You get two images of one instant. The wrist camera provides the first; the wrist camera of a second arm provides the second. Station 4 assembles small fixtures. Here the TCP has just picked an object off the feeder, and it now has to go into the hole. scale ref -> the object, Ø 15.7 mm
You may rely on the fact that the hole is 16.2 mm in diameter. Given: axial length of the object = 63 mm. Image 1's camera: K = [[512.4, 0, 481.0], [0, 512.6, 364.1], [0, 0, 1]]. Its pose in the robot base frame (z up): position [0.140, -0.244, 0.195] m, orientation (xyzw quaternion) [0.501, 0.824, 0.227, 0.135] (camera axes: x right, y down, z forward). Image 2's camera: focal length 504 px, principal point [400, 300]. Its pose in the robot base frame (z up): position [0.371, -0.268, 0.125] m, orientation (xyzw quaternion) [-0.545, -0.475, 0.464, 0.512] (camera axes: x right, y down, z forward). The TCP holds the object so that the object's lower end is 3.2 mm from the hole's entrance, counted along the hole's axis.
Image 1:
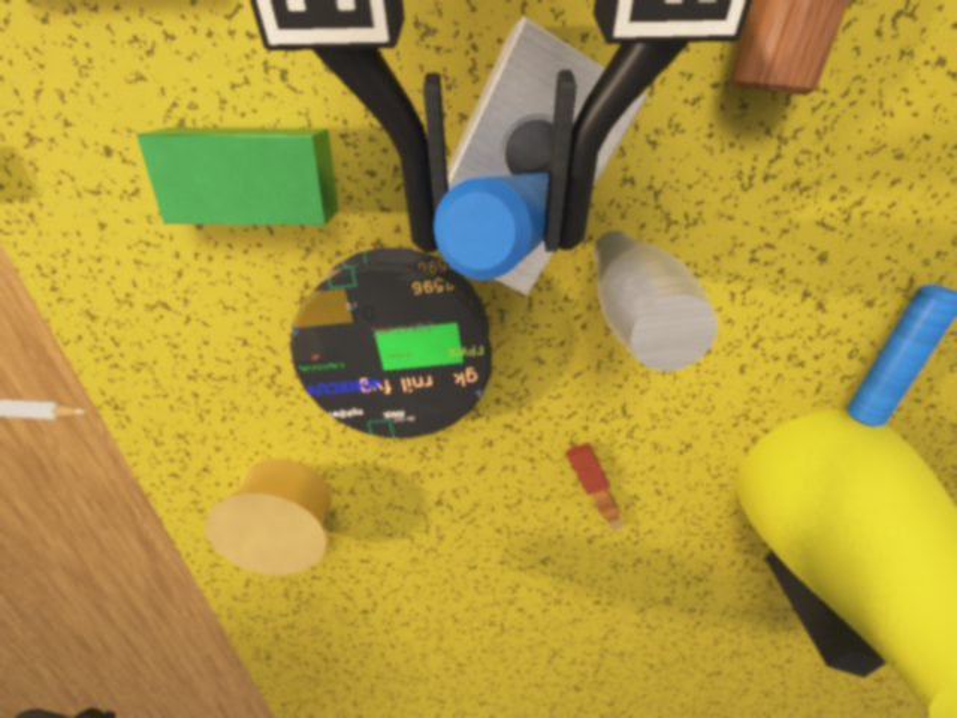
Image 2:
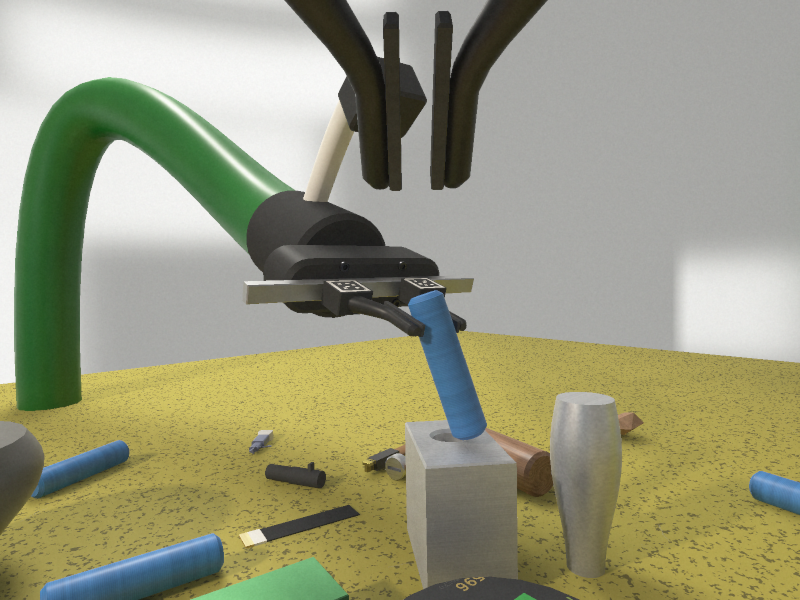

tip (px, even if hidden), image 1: [540, 204]
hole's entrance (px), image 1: [536, 154]
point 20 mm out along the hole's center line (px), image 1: [545, 168]
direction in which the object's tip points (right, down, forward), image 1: [0.25, -0.35, 0.90]
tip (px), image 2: [471, 434]
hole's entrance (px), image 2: [450, 435]
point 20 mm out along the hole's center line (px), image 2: [450, 390]
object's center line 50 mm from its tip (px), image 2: [433, 324]
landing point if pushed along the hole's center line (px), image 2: [471, 441]
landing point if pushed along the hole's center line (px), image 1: [538, 201]
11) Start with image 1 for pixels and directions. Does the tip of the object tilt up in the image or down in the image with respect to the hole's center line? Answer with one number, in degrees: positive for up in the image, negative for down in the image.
-9.3
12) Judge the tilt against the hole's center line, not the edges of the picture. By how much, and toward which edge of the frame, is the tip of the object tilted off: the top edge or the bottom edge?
9.3° toward the bottom edge
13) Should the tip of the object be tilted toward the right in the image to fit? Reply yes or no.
no
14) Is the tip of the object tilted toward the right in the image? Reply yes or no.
yes
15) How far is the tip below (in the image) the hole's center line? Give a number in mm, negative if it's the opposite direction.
12
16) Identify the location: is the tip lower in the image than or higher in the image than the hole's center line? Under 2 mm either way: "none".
lower
